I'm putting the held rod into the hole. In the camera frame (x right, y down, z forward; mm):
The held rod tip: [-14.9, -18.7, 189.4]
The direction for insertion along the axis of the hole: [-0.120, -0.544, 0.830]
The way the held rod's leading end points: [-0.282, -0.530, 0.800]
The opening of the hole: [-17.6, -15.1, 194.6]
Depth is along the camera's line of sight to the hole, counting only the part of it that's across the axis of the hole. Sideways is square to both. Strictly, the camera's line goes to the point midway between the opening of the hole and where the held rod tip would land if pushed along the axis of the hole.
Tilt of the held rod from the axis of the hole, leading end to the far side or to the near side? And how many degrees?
1° to the near side
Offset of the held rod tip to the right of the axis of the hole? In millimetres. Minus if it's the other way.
3
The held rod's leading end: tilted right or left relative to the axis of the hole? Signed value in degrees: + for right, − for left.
-9
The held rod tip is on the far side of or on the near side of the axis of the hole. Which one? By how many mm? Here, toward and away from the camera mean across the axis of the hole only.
6 mm to the near side
